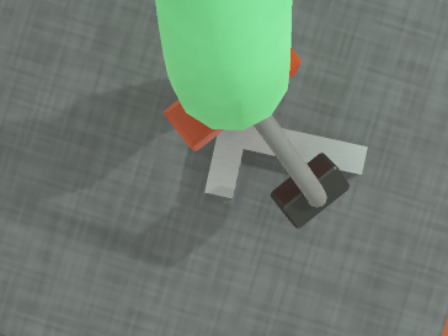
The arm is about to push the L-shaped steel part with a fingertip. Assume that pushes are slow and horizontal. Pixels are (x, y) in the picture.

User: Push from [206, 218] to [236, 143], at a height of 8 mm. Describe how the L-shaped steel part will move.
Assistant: It slides, and turns clockwise by about 25° (seen from above).

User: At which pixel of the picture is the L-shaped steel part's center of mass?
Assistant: [274, 152]
